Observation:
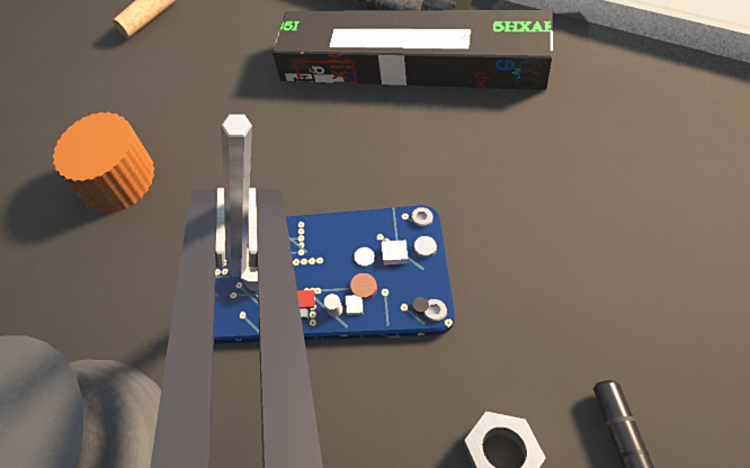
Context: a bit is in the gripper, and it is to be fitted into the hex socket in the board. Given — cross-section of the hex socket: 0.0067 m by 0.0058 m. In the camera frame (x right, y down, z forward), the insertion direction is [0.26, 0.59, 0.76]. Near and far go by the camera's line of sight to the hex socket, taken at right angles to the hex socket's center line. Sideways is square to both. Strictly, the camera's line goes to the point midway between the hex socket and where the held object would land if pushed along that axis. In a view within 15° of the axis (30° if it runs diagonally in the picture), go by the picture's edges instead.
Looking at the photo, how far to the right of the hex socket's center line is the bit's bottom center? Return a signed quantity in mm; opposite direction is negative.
-6.0
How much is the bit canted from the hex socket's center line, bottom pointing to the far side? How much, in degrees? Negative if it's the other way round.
13.2
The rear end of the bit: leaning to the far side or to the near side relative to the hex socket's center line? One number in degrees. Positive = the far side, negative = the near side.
-13.2
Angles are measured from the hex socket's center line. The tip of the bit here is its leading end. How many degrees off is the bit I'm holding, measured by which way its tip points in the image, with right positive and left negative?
-10.0°
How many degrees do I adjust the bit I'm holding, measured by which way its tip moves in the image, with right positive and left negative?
10.0°
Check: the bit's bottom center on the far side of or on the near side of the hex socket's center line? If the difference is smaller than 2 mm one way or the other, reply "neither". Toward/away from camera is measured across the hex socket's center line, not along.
near side
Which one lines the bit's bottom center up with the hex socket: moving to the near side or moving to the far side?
far side
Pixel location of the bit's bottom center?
(236, 268)
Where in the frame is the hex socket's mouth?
(255, 263)
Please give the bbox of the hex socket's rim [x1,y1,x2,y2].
[245, 254, 265, 271]
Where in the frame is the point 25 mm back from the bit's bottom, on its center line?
(236, 237)
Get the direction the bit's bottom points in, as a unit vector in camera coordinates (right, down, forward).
[0.00, 0.51, 0.86]
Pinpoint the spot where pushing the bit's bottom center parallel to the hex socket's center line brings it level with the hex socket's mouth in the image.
(243, 281)
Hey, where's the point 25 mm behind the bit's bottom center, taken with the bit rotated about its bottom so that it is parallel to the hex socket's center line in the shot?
(212, 228)
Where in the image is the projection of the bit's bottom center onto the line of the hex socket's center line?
(248, 250)
